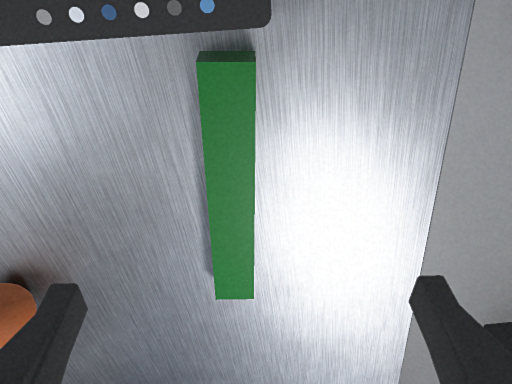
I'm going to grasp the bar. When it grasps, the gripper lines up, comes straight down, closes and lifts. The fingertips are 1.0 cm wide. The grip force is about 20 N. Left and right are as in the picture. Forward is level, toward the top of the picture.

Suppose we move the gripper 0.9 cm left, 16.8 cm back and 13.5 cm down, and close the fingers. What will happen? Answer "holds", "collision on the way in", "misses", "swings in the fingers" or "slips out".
holds
